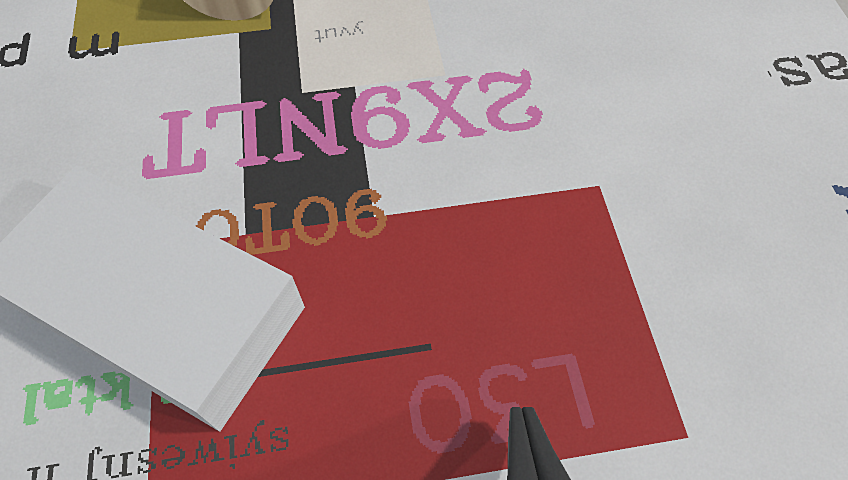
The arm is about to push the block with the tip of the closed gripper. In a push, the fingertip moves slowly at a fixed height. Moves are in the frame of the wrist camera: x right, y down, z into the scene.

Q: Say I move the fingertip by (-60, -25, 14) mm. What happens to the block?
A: It slides, and turns counterclockwise by about 5° (seen from above).

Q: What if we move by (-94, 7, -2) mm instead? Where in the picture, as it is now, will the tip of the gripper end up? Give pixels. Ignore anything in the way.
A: (44, 459)
